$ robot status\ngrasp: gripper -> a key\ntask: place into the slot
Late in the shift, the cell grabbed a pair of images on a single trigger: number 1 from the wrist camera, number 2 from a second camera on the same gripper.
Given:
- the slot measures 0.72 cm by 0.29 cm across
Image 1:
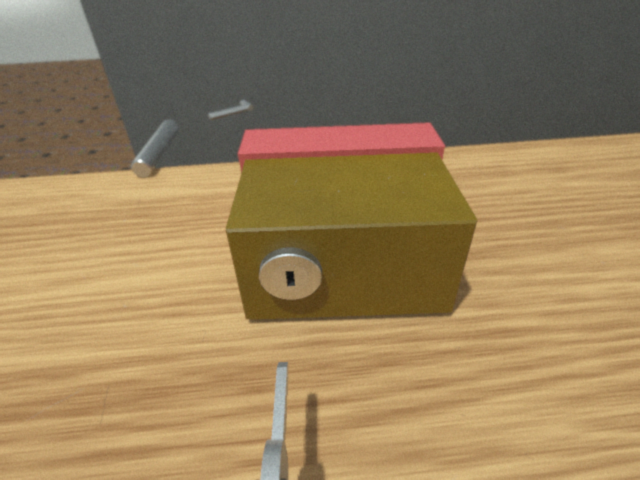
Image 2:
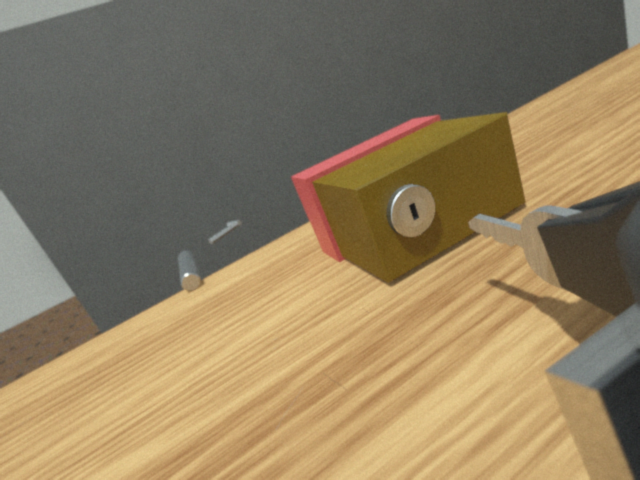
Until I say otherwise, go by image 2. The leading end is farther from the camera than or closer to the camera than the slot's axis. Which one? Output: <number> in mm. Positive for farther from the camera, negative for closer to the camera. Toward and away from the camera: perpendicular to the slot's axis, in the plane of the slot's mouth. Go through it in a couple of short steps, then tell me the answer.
Image 2: leading end at [472, 223], slot at [414, 211]
Image 1: leading end at [283, 363], slot at [290, 278]
Let g be the gap along the axis, d the offset away from image 2's camera, and s the offset downward in image 2
s ≈ -0.5 mm
In image 2 it looks 19.1 mm out along the axis: 0.58 g + 0.81 d = 19.1
In image 1 it looks -0.6 mm across the axis (right is positive): 0.87 d - 0.5 s = -0.6
Solving: g = 34.3 mm, d = -1.0 mm
Final answer: -1.0
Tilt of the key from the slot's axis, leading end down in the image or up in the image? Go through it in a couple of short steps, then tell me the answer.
Leading end at [472, 223]
20 mm back along its center line: [523, 238]
If it were straight, that would be at [522, 234]
The difference has a component of 3.8 px down in the image
At about 3.55 px/mm, that's 3.8 / 3.55 = 1.1 mm
Its rear end leans asin(1.1 / 20) = 3° that way, so its leading end points up in the image
Final answer: Up
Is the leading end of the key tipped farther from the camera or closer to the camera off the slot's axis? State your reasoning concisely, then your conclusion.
Leading end at [472, 223]
20 mm back along its center line: [523, 238]
If it were straight, that would be at [522, 234]
The difference has a component of 1.5 px farther from the camera
At about 2.54 px/mm, that's 1.5 / 2.54 = 0.6 mm
Its rear end leans asin(0.6 / 20) = 2° that way, so its leading end points closer to the camera
Final answer: Closer
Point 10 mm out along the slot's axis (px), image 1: [289, 300]
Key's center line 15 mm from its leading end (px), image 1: [280, 419]
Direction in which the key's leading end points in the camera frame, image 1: [-0.01, -0.67, 0.75]
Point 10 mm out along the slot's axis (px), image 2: [428, 214]
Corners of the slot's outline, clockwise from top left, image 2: [408, 205], [414, 202], [419, 217], [413, 220]
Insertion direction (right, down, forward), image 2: [-0.35, -0.20, 0.91]
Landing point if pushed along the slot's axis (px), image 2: [412, 210]
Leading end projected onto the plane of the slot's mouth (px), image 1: [288, 276]
